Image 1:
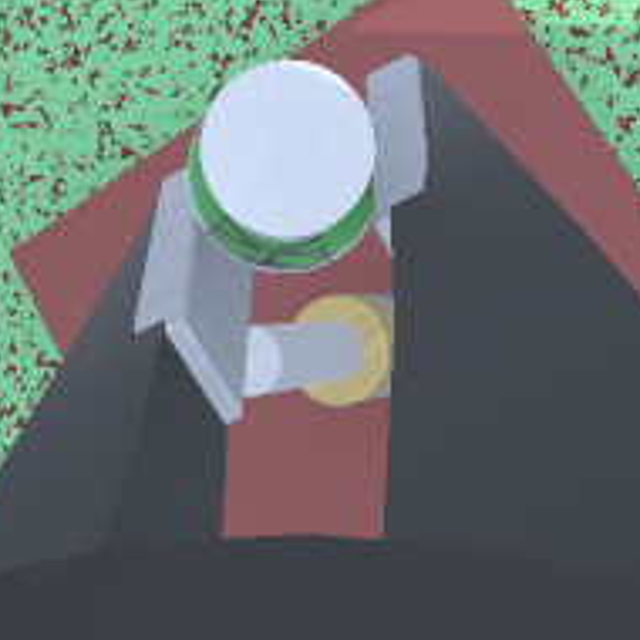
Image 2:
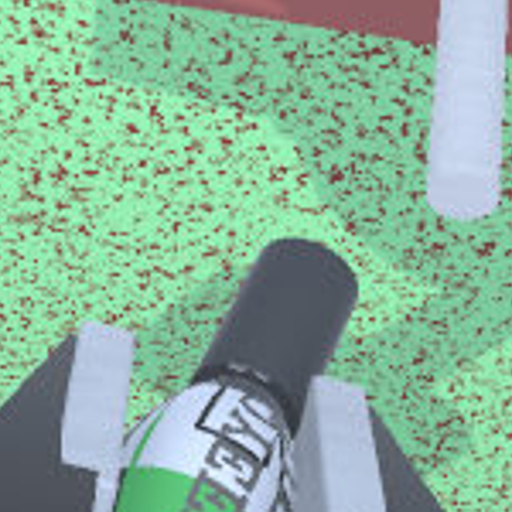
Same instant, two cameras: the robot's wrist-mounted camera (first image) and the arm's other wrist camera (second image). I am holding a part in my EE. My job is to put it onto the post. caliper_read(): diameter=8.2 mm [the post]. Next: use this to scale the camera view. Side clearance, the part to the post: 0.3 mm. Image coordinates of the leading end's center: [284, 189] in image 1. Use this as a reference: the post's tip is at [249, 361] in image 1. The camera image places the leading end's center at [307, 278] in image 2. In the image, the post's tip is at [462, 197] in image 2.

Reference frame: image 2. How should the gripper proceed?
Swing the part's back end 13 degrees to the right and 11 degrees further from the camera, pivoting on its leading end. Move the part 16.8 mm to the right and 12.5 mm nearer to the camera. Then push it straight on.
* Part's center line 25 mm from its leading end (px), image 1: [285, 177]
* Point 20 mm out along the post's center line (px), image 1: [193, 368]
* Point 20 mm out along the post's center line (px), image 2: [453, 346]
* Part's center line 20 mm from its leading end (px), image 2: [248, 397]
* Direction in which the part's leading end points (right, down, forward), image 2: [0.35, -0.55, 0.75]
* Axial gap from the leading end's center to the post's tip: 4.5 mm
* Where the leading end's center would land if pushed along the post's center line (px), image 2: [311, 247]
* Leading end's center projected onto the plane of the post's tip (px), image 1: [295, 191]
